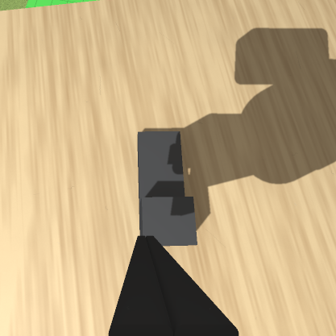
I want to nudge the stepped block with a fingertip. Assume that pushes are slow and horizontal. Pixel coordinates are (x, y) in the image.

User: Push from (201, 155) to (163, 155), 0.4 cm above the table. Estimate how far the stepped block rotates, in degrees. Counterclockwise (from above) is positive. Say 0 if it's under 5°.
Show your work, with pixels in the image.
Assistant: In the image, it goes mostly left.
The center of mass is at (162, 200).
The push's line passes above the center of mass.
Pushing left, above the center of mass, turns it counterclockwise.
Answer: 20
